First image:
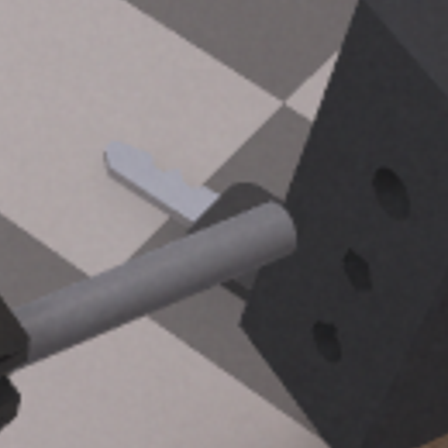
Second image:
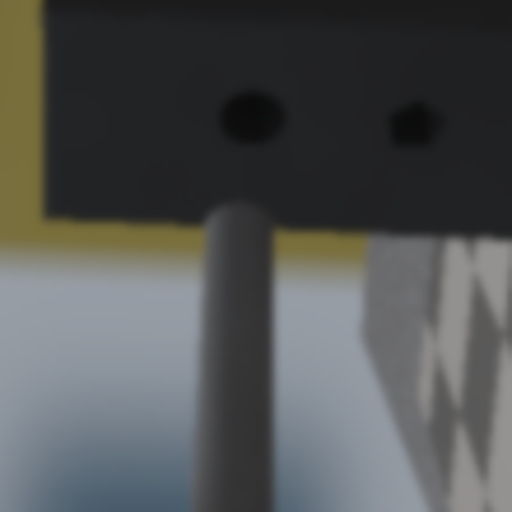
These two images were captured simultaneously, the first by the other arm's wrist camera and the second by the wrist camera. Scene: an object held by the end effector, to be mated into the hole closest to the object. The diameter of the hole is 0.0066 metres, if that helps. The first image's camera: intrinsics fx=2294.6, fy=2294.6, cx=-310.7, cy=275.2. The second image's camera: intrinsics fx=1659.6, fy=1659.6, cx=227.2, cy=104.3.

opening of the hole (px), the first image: (391, 194)
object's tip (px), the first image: (279, 228)
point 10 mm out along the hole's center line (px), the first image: (319, 224)
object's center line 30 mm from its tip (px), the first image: (54, 323)
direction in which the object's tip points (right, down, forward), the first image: [0.89, -0.35, 0.28]
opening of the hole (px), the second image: (252, 118)
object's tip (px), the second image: (240, 230)
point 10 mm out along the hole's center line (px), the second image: (253, 185)
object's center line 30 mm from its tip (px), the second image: (232, 493)
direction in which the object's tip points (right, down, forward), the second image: [0.02, -0.60, 0.80]
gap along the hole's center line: 15.1 mm
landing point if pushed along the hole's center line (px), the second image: (239, 125)
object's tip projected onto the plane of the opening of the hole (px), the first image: (388, 181)
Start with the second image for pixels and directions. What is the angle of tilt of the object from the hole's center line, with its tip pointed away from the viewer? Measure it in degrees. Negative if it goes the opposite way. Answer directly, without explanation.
1
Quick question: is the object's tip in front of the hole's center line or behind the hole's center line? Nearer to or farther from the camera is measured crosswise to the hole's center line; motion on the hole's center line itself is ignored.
behind
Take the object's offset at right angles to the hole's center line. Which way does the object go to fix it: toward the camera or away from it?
Toward the camera, 0.9 mm.
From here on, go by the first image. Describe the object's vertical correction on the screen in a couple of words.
Move it down
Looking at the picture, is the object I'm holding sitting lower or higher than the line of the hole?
higher
